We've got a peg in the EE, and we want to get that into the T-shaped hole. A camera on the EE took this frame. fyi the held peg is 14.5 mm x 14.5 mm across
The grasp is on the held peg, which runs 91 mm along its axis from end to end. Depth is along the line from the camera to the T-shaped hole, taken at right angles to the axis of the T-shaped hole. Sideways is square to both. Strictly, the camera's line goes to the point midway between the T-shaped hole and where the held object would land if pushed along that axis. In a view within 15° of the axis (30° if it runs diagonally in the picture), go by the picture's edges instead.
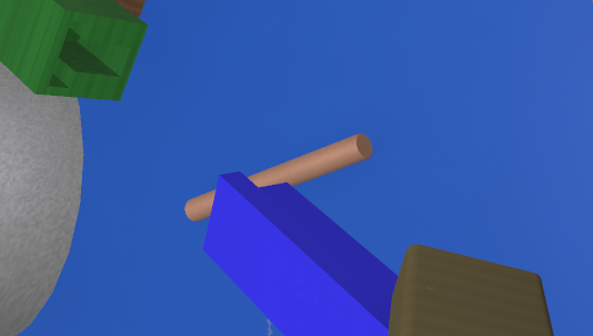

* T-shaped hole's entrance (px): [94, 58]
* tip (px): [248, 205]
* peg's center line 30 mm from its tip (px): [357, 305]
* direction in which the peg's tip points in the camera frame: [-0.72, -0.41, 0.56]
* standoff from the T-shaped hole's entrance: 60.5 mm
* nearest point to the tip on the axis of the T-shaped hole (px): [262, 196]
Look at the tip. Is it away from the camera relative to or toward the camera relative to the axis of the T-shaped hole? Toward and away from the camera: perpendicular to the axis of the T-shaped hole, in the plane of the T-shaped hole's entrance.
toward
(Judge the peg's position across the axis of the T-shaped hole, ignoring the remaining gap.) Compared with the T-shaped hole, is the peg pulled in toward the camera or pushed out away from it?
Pulled in
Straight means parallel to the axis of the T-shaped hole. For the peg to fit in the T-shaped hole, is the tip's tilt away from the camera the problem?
Yes
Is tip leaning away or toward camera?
away
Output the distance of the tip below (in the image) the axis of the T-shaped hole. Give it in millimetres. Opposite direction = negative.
2.6
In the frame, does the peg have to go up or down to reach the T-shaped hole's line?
It has to go up in the frame.
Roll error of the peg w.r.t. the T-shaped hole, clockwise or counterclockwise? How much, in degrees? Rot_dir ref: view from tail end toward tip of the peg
counterclockwise, 11 deg
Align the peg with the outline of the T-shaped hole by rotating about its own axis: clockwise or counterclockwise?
clockwise
